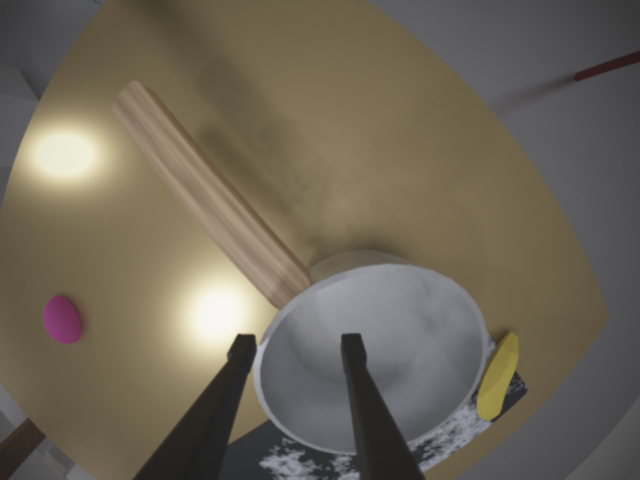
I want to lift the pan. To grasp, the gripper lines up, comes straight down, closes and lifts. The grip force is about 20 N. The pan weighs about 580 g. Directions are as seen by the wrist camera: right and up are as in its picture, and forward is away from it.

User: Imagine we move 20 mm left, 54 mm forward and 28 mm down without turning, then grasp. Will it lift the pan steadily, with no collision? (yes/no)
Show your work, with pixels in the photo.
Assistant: Open fingertips: (247, 351) and (304, 353)
Their height above the table: 24 mm
Way in: clear.
The fingers overlap it by 45 mm from their tips.
Width at the pads: 8 mm
Once gripped, the pads press on it about 10° from head-on.
Weight: about 580 g
Center of mass: (357, 335), 58 mm horizontally from the middle of where it's gripped
The pads can hold that.
Answer: yes

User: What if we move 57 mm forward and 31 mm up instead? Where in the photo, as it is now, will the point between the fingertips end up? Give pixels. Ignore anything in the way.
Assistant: (304, 267)

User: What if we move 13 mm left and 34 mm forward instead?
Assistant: (280, 322)

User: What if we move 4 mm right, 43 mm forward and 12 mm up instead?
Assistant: (309, 301)

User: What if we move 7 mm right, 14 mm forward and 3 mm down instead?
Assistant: (314, 339)

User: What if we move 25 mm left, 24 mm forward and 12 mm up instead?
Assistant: (256, 306)

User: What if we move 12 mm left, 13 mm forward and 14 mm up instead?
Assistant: (275, 309)

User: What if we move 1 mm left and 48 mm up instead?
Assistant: (295, 241)

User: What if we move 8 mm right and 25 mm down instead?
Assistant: (315, 389)
